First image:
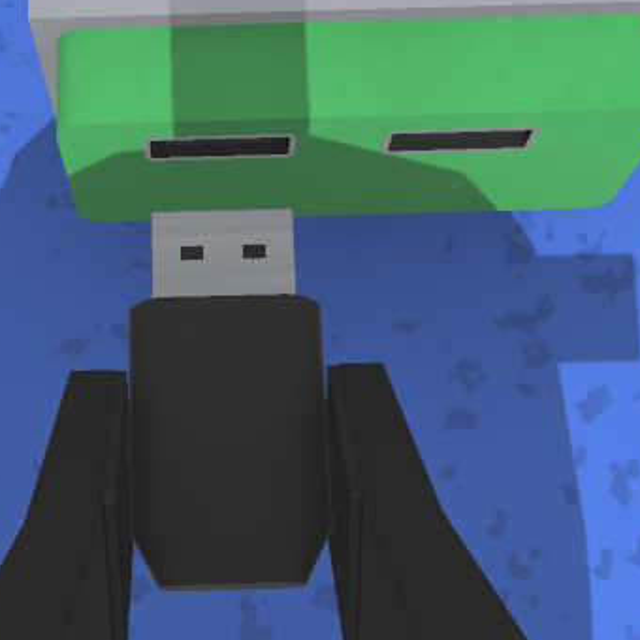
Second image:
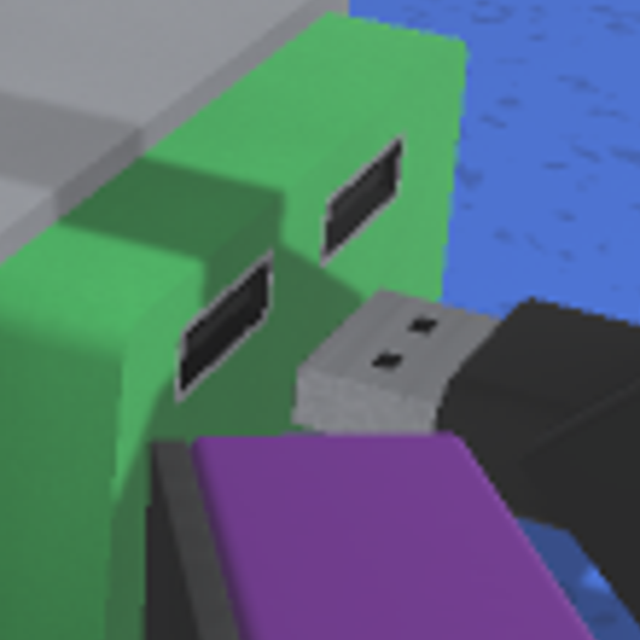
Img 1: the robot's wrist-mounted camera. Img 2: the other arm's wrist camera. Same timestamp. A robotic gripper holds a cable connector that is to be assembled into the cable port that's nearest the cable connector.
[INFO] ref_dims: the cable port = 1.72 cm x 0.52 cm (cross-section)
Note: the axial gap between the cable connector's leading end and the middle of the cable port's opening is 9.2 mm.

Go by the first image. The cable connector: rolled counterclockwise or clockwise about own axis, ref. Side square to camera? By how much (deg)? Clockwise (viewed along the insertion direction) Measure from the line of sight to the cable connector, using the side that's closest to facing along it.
Clockwise, 0.7°
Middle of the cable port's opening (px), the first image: [219, 147]
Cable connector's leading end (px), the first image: [221, 216]
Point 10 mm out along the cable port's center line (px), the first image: [222, 223]
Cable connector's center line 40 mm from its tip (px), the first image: [231, 549]
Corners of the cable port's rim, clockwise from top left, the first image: [149, 140], [290, 136], [288, 154], [151, 158]
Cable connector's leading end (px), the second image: [335, 353]
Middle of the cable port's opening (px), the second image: [225, 324]
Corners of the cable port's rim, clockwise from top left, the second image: [183, 334], [270, 256], [265, 314], [178, 395]
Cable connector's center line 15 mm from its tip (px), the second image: [523, 403]
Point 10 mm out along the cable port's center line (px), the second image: [345, 356]
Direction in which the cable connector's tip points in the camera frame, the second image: [-0.85, -0.21, 0.49]
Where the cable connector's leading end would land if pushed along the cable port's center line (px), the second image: [225, 324]
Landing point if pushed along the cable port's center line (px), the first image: [219, 147]
